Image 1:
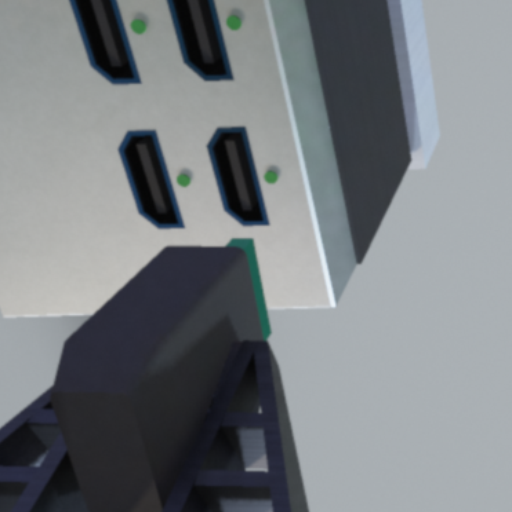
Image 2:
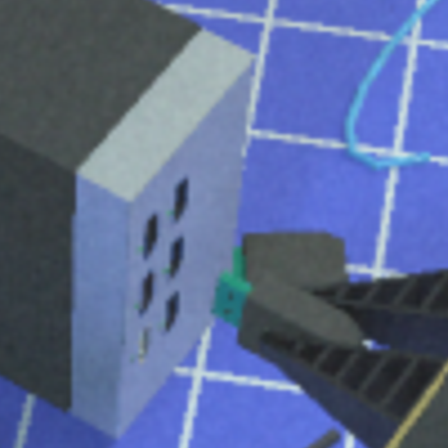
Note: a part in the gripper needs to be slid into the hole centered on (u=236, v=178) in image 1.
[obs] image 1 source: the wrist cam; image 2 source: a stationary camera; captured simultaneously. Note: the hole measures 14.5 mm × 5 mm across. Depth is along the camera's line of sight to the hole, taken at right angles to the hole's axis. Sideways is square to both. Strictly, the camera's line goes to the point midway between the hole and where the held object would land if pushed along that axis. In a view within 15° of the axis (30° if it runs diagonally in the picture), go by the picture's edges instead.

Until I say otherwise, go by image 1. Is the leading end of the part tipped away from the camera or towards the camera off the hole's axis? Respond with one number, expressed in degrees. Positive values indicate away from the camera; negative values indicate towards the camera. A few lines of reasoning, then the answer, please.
Leading end at [246, 285]
30 mm back along its center line: [144, 411]
If it were straight, that would be at [153, 422]
The difference has a component of 4.4 px towards the camera
At about 7.25 px/mm, that's 4.4 / 7.25 = 0.6 mm
Its rear end leans asin(0.6 / 30) = 1° that way, so its leading end points away from the camera
So: 1

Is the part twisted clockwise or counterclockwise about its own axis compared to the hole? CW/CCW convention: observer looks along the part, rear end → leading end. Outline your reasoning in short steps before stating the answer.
Across its leading end, its midline runs from [229, 285] to [263, 286]
Matched to the hole, that would run from [229, 286] to [263, 285]
So it's rolled about 2° clockwise
So: clockwise
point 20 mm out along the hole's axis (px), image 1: [186, 235]
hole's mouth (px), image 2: [151, 234]
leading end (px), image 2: [218, 289]
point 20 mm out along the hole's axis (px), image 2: [218, 271]
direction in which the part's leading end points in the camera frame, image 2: [-0.83, -0.51, 0.25]
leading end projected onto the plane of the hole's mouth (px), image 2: [133, 243]
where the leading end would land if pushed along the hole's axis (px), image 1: [299, 208]

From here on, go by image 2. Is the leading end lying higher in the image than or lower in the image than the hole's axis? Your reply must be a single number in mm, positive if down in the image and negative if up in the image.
4.0

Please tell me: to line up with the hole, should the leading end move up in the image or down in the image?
up
